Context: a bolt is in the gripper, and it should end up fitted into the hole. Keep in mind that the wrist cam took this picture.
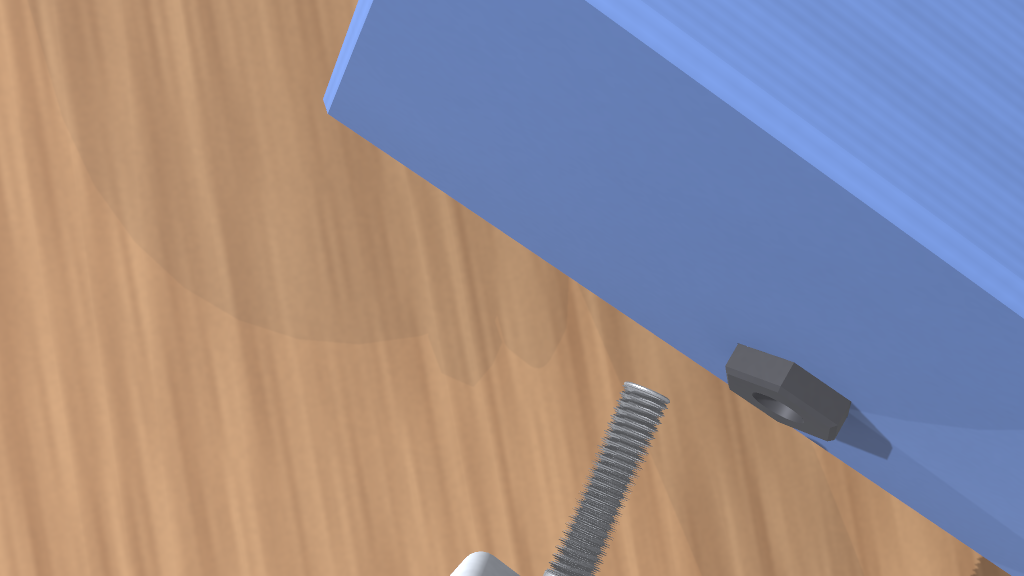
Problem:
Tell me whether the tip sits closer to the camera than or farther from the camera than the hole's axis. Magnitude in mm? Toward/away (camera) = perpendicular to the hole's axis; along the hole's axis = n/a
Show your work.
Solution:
Tip at (647, 390), hole at (777, 407)
Gap along the axis ≈ 3.7 mm
Pushed straight in, it lands at (671, 351)
Its miss has a component of 3.8 px farther from the camera
Scale that way ≈ 2.6 px/mm
Offset = 3.8 / 2.6 = 1.5 mm
Answer: Farther, 1.5 mm

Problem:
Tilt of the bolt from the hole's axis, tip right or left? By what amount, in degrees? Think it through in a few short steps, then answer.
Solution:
Tip at (647, 390)
10 mm back along its center line: (598, 510)
If it were straight, that would be at (582, 501)
The difference has a component of 17.5 px right
At about 13.17 px/mm, that's 17.5 / 13.17 = 1.3 mm
Its back end leans asin(1.3 / 10) = 7° that way, so its tip points left
Answer: Left, 7°

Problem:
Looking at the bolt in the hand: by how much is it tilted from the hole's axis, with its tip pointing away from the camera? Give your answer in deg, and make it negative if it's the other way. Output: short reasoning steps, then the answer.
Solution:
Tip at (647, 390)
10 mm back along its center line: (598, 510)
If it were straight, that would be at (582, 501)
The difference has a component of 0.6 px farther from the camera
At about 0.91 px/mm, that's 0.6 / 0.91 = 0.7 mm
Its back end leans asin(0.7 / 10) = 4° that way, so its tip points closer to the camera
Answer: -4

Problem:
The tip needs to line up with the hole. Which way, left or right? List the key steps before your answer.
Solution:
Tip at (647, 390), hole at (777, 407)
Gap along the axis ≈ 3.7 mm
Pushed straight in, it lands at (671, 351)
Its miss has a component of 120.7 px left
Scale that way ≈ 13.19 px/mm
Offset = 120.7 / 13.19 = 9.2 mm
Answer: Right

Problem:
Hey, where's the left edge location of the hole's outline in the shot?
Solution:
(752, 393)

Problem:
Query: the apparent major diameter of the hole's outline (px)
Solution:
60 px

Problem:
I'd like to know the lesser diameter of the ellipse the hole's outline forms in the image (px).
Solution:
12 px

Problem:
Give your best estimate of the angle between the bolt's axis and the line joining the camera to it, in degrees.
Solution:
84°

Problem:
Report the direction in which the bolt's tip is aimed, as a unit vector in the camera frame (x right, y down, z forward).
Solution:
[0.40, -0.91, 0.14]
